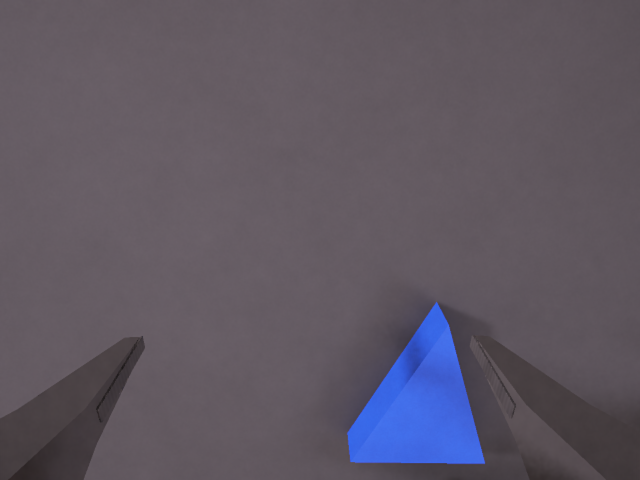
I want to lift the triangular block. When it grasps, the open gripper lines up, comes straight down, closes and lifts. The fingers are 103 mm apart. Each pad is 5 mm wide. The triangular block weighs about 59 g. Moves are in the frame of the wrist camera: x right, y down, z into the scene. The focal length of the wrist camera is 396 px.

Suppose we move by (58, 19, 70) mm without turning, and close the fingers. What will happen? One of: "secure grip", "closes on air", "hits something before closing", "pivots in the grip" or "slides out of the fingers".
secure grip
